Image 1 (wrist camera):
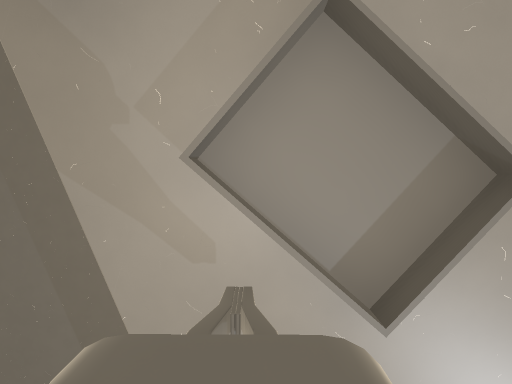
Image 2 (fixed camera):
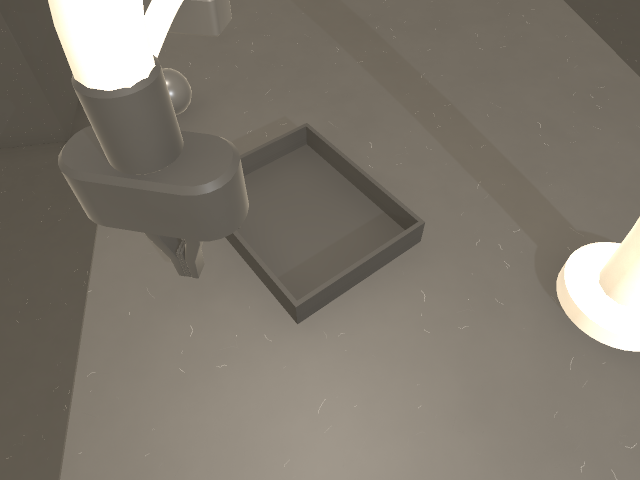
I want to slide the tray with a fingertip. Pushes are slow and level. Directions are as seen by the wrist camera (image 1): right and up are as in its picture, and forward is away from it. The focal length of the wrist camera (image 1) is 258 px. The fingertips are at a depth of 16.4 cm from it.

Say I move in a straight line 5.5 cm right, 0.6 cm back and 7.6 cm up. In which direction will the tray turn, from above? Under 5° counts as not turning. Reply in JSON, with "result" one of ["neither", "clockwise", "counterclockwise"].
{"result": "clockwise"}
